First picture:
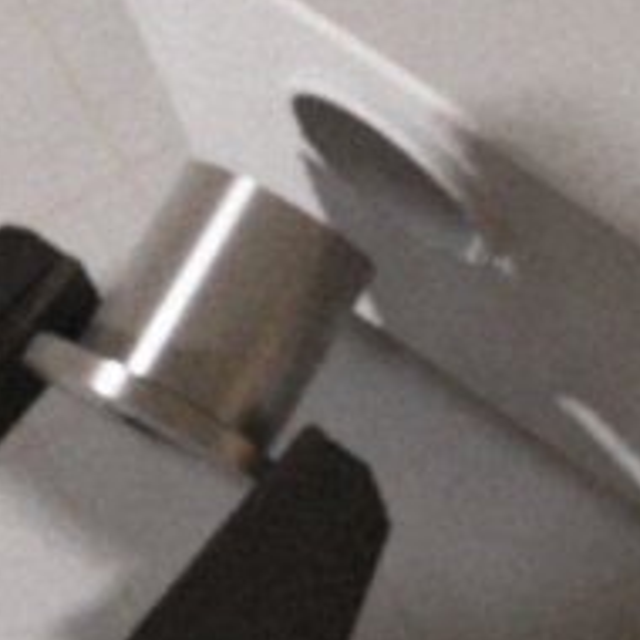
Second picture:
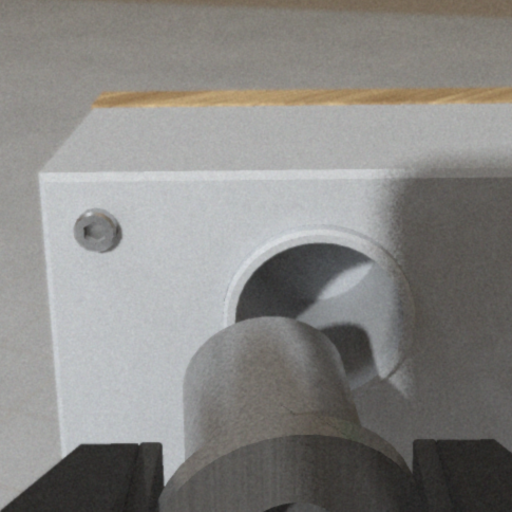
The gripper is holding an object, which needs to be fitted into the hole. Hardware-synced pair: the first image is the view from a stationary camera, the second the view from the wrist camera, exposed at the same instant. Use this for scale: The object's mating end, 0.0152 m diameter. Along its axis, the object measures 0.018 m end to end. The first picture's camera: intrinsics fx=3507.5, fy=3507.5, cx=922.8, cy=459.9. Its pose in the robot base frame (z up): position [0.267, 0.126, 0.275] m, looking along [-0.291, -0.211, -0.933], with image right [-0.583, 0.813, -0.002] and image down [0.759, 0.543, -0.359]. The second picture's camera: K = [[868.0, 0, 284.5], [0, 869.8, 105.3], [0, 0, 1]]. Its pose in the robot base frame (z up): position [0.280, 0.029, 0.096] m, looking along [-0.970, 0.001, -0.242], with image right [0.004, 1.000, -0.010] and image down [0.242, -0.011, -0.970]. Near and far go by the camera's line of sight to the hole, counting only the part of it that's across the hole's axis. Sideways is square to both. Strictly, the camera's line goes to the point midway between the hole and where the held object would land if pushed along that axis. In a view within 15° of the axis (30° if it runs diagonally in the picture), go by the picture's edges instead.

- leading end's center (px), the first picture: (282, 216)
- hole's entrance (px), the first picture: (385, 175)
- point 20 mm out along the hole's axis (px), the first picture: (201, 392)
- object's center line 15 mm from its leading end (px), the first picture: (173, 400)
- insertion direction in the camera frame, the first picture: [0.58, -0.76, 0.29]
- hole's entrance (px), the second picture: (319, 321)
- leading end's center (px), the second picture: (264, 385)
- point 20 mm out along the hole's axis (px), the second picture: (330, 447)
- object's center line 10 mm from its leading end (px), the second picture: (277, 465)
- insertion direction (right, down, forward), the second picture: [0.00, -0.24, 0.97]
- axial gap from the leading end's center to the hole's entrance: 6 mm
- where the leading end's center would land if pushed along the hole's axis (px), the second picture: (265, 353)
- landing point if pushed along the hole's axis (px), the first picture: (333, 157)

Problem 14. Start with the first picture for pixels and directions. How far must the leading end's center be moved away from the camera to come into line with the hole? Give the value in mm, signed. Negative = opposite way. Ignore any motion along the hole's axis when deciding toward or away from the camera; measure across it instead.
-5

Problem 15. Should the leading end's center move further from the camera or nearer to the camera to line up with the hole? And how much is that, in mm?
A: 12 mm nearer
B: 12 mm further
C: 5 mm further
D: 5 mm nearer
D

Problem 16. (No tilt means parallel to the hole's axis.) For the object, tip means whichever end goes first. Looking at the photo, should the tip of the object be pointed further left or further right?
It should be pointed further right.

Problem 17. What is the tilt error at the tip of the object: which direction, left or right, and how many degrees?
Left, 10°

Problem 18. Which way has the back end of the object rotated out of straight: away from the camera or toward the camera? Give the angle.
Away from the camera, 4°

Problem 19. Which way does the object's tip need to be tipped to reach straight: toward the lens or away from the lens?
Away from the lens, by 4°.
